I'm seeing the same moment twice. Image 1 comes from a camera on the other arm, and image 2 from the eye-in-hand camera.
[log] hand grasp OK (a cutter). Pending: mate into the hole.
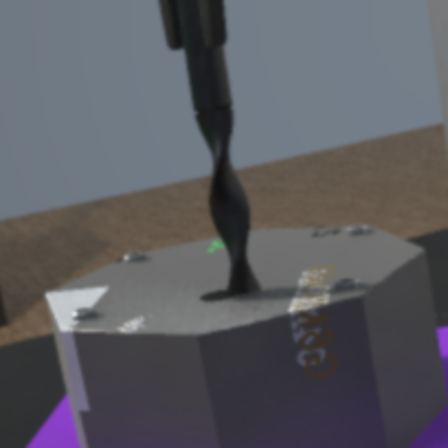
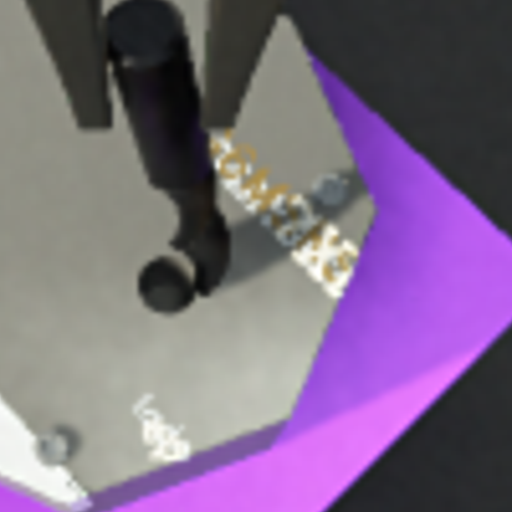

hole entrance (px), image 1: (220, 295)
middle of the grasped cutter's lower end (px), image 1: (244, 293)
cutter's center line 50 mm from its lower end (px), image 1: (207, 71)
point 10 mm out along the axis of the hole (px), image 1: (212, 252)
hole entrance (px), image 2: (167, 284)
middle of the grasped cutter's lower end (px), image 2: (208, 270)
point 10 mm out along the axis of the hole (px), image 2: (168, 268)
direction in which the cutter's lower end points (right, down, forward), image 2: [0.13, 0.39, 0.91]
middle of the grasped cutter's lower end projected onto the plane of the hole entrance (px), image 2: (208, 271)
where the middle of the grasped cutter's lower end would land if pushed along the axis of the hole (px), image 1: (245, 295)

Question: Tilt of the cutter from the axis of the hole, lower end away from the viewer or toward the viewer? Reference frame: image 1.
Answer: toward

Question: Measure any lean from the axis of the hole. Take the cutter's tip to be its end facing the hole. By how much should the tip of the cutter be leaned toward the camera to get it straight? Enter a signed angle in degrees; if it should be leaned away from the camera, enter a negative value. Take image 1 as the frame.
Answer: -9°

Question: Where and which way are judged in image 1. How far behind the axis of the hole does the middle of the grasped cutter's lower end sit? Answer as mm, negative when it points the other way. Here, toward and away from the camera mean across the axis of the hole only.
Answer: -4

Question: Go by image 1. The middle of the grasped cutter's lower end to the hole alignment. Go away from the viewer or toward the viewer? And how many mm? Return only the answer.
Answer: away, 4 mm

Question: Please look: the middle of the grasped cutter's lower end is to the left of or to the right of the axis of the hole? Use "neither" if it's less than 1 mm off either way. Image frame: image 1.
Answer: right

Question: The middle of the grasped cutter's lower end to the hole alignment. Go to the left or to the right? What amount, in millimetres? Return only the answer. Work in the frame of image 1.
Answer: left, 6 mm
